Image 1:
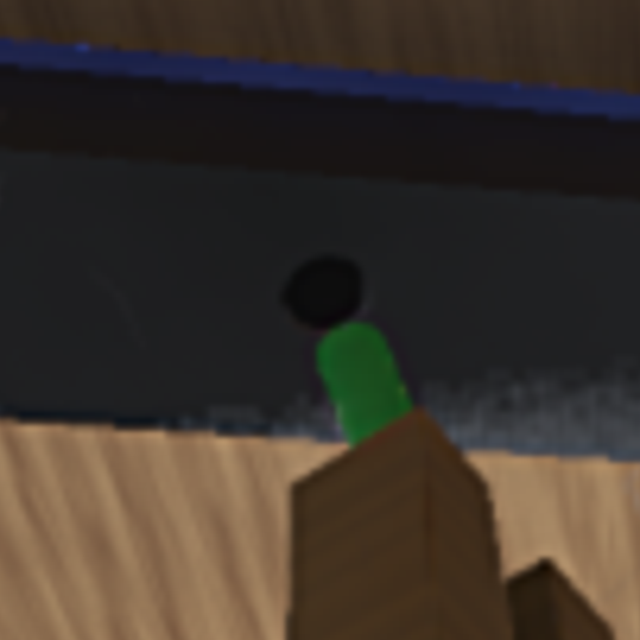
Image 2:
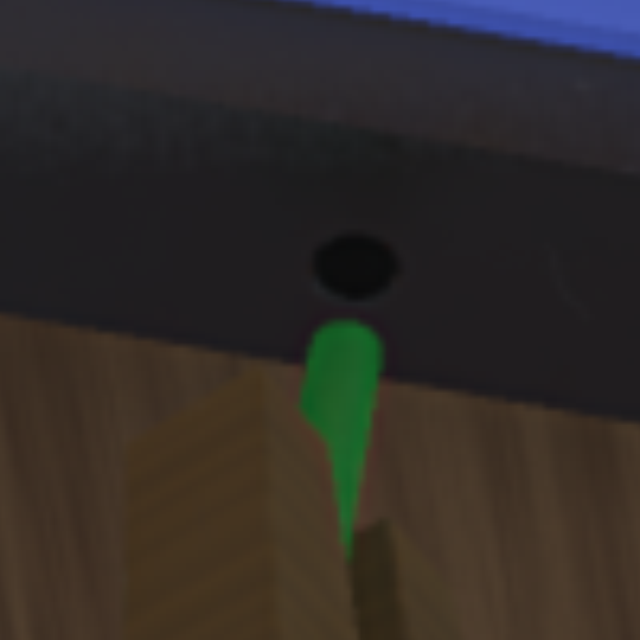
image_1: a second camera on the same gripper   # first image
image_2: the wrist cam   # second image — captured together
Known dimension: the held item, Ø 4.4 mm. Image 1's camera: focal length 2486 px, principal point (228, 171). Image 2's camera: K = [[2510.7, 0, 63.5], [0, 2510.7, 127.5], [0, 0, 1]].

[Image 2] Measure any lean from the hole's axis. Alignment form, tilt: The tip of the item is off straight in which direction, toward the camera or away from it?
The tip is off straight by 9° away from the camera.
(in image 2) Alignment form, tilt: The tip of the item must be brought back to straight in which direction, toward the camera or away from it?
The tip must be brought back 9° toward the camera.
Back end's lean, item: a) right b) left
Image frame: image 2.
b
